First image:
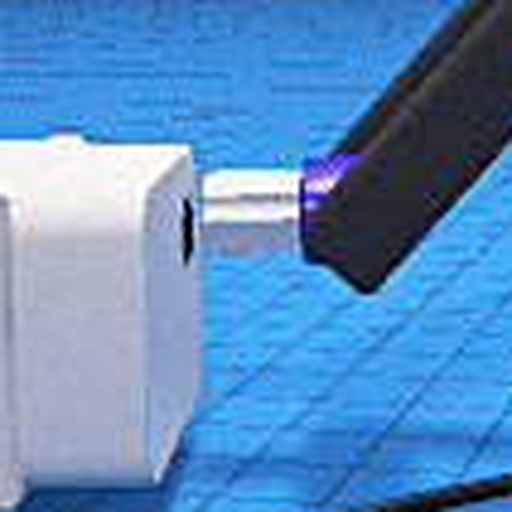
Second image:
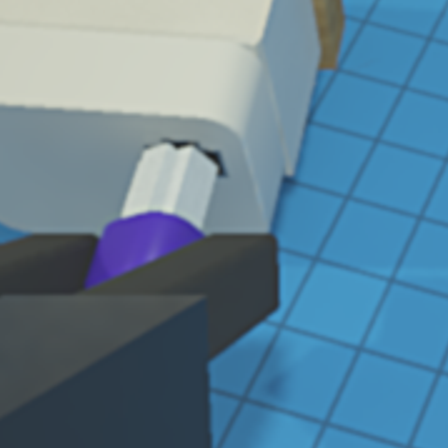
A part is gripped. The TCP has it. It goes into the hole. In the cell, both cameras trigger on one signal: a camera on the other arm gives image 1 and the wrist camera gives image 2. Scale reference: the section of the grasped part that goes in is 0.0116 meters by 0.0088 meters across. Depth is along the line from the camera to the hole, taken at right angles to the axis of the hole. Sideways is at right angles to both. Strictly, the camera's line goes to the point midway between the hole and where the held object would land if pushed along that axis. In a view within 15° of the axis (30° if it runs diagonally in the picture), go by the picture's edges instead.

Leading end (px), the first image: (206, 212)
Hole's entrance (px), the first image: (187, 235)
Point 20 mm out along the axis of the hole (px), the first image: (316, 232)
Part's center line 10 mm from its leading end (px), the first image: (271, 211)
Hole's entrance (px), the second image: (187, 161)
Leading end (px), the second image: (179, 163)
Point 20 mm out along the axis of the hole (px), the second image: (159, 255)
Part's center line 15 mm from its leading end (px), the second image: (157, 234)
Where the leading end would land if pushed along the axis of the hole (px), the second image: (183, 149)
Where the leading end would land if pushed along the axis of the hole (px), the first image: (187, 213)

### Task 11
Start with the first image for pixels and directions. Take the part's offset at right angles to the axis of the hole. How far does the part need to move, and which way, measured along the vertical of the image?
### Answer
3 mm toward the bottom

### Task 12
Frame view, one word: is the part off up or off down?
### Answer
up

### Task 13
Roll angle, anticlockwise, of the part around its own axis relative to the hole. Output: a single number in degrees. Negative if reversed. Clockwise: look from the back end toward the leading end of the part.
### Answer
+29

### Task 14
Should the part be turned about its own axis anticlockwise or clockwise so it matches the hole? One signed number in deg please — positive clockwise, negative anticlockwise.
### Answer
+29

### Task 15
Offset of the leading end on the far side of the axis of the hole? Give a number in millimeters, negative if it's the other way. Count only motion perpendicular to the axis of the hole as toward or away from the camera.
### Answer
-1

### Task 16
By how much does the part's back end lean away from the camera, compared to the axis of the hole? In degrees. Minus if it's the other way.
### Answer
0

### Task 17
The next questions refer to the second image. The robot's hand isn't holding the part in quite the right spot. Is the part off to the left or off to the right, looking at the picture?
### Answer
It's off to the left.
